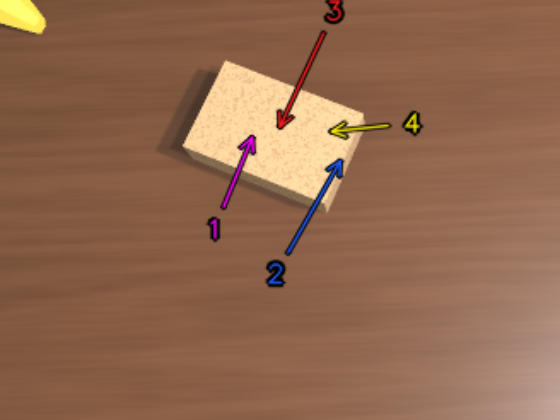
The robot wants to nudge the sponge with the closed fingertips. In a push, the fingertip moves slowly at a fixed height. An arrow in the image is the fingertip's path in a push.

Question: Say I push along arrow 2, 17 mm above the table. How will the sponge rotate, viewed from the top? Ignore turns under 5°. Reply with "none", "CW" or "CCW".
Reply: CCW
